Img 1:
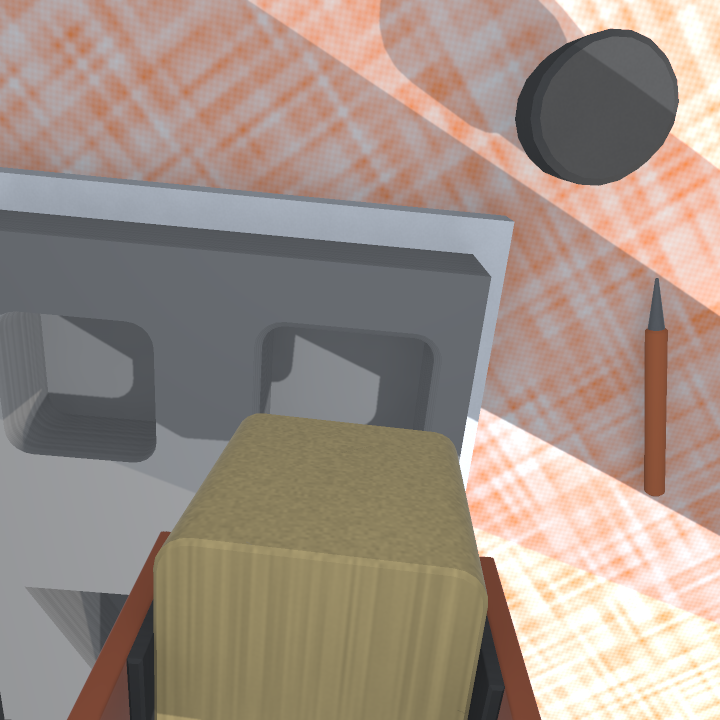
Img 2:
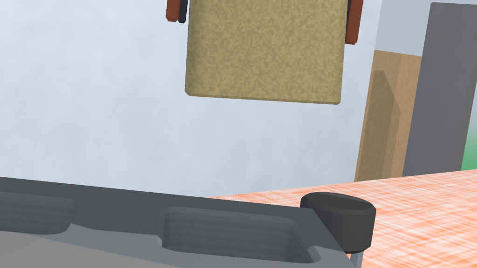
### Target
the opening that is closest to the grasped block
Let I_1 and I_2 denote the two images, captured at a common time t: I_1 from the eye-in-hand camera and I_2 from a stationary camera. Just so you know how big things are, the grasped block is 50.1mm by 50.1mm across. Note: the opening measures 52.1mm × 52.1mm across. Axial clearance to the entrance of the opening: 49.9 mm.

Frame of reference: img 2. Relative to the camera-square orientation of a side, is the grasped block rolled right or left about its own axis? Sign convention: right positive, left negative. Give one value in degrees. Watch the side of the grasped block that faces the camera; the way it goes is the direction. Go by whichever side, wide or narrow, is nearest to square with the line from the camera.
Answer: 7
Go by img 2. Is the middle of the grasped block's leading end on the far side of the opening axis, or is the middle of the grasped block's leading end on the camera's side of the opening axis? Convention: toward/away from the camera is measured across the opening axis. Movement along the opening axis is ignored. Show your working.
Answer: Img 2: leading end at (256, 98), opening at (234, 232)
Img 1: leading end at (339, 519), opening at (342, 413)
Let g be the gap along the axis, d the offset away from img 2's camera, and s the offset to the right in img 2
s ≈ 1.5 mm
In img 2 it looks 47.0 mm out along the axis: 0.96 g + 0.28 d = 47.0
In img 1 it looks 24.8 mm out along the axis: 0.44 g - 0.89 d + 0.12 s = 24.8
Solving: g = 49.8 mm, d = -3.0 mm
Final answer: Camera's side
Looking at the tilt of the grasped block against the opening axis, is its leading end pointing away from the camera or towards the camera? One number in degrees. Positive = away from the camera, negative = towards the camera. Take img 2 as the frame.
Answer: -4
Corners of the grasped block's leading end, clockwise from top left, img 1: (241, 412), (456, 436), (429, 617), (234, 593)
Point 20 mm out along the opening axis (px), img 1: (340, 445)
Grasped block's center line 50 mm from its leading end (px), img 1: (310, 687)
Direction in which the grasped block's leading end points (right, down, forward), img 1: [0.06, -0.28, 0.96]
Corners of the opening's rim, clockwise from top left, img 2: (165, 206), (292, 219), (318, 262), (161, 248)
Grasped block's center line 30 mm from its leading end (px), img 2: (262, 12)
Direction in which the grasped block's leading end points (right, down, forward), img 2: [-0.06, 1.00, 0.07]
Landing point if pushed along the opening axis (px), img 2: (238, 234)
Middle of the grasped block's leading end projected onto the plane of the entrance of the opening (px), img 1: (345, 422)
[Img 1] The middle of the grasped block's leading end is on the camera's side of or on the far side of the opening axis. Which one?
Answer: Far side
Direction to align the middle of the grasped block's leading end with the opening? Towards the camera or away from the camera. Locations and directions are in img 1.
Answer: Towards
